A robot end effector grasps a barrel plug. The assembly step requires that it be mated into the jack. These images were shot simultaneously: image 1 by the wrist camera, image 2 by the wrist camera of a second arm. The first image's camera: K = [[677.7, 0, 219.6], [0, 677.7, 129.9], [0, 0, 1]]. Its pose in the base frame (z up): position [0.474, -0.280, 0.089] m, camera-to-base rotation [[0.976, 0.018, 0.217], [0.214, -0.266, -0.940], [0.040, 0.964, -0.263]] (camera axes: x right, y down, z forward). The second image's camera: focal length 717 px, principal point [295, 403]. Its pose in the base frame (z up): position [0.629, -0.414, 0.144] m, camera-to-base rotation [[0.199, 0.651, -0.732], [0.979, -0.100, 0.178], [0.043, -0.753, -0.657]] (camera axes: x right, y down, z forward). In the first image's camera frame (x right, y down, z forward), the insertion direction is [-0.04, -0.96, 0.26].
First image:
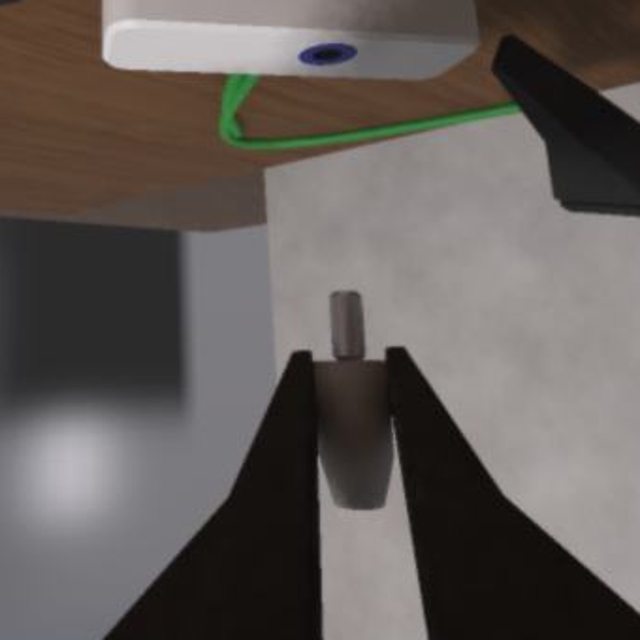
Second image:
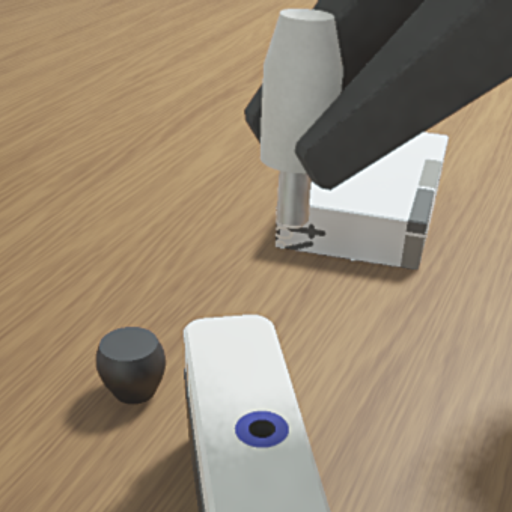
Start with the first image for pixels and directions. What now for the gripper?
Tilt the barrel plug's tail end 3 degrees to the far side, pivoting on its leading end. Move the barrel plug 0.5 mm right and 5.8 mm to the far side. Then guide it straight in.
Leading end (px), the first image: [345, 291]
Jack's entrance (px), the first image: [327, 54]
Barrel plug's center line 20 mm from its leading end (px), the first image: [353, 420]
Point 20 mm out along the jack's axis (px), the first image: [336, 155]
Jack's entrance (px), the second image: [262, 428]
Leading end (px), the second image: [292, 223]
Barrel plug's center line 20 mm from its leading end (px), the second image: [300, 101]
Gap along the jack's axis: 44.8 mm
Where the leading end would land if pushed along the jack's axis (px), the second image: [283, 417]
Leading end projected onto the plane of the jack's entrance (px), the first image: [323, 43]

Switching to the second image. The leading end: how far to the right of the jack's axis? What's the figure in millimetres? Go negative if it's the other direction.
4.5
